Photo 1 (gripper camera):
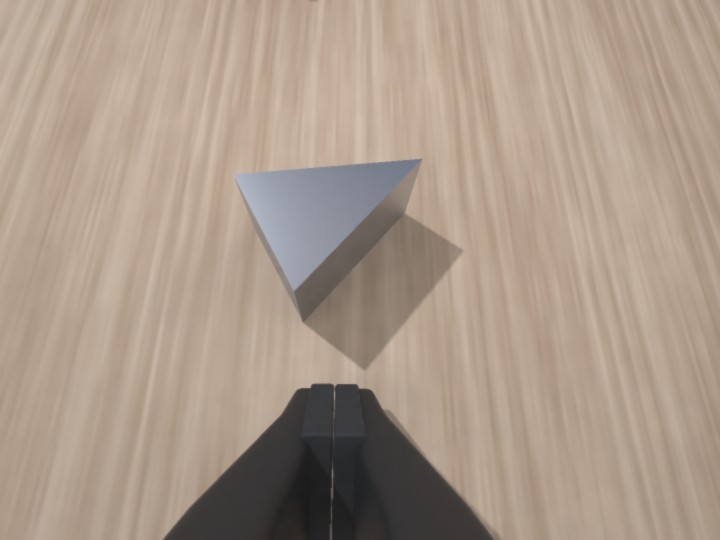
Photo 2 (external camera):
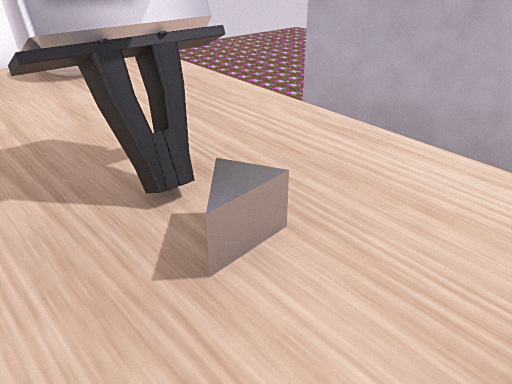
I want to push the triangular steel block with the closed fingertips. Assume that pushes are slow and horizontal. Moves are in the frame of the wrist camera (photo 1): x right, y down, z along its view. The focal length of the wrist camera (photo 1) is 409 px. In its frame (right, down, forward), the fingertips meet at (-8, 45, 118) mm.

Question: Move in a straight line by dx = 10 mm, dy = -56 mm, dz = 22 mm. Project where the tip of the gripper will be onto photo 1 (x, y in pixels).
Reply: (366, 238)

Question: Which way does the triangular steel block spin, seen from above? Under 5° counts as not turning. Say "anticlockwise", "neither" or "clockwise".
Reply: anticlockwise
